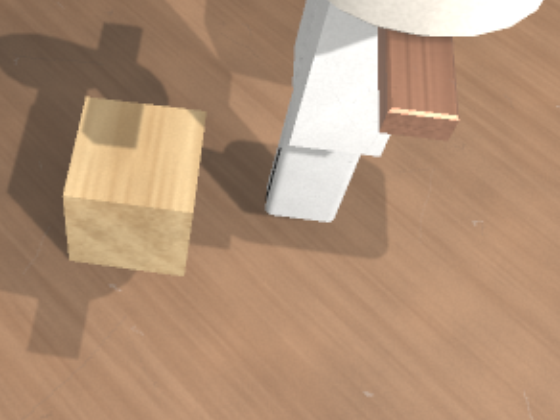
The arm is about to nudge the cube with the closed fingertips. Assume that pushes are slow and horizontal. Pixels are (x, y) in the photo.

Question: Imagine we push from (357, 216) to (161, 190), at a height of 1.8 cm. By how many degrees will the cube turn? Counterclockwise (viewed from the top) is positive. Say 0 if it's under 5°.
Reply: 0
